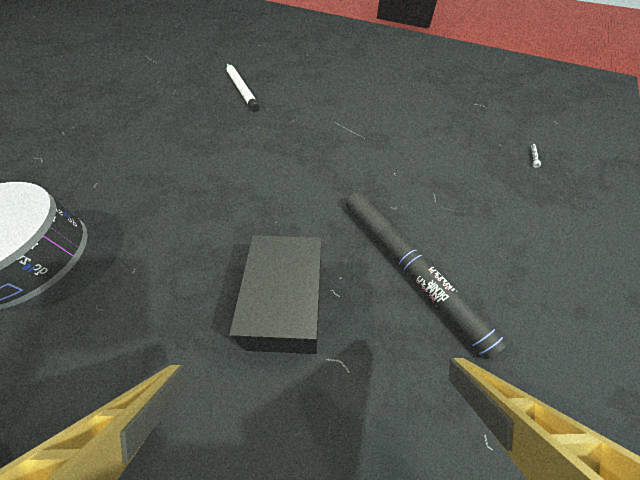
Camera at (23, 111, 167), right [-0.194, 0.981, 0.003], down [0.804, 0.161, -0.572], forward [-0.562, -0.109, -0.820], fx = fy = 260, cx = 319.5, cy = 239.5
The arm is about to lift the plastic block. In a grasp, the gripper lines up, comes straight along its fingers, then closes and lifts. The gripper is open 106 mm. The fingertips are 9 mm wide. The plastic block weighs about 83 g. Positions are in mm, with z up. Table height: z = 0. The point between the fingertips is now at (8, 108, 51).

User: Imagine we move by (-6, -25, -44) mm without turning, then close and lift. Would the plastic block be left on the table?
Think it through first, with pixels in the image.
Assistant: Open fingertips: (182, 365) and (370, 360)
Their height above the table: 8 mm
Way in: clear.
Between the pads: nothing. They close 3 mm to the side of it.
Answer: Yes
